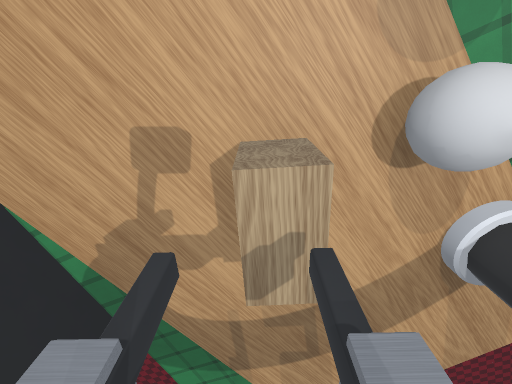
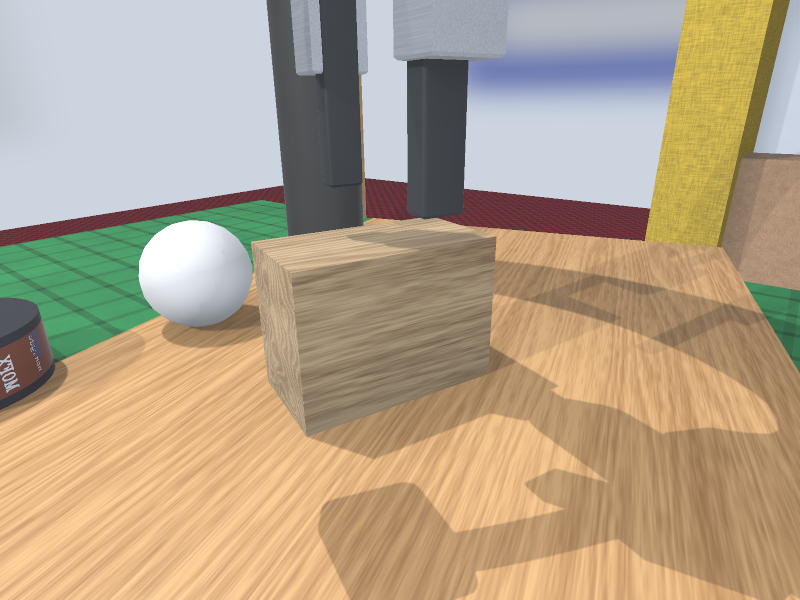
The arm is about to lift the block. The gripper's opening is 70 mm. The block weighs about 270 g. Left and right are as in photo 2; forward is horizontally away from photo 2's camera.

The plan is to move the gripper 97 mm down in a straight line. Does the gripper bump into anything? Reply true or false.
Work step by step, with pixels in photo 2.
Path of the gripper's tip: [381, 197] to [386, 396]
Height above the table: 102 mm to 4 mm
After 25 mm, a finger hits the block at [361, 234].
Answer: true
